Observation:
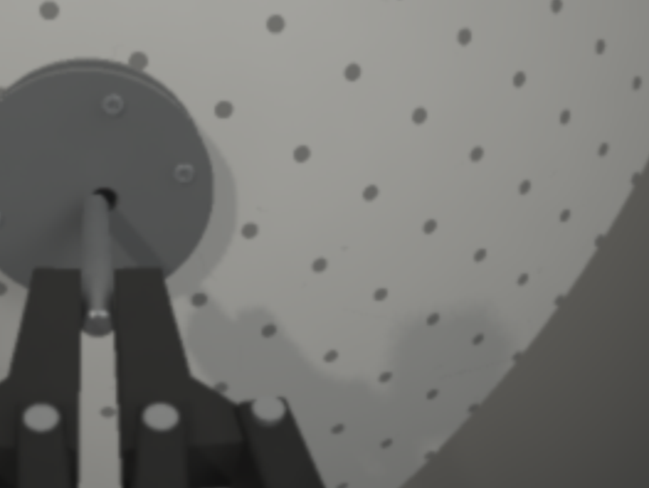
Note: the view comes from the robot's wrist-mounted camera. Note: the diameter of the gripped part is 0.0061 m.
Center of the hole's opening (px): x=104, y=201
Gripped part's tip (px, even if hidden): x=95, y=203
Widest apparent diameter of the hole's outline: 27 px
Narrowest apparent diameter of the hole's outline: 24 px
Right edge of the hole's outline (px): x=117, y=201
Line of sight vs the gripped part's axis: 24.0°
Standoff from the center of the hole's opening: 3.0 mm
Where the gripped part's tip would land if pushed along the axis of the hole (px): x=95, y=199
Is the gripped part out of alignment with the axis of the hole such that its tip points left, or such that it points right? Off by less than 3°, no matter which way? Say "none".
none
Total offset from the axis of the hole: 2.4 mm
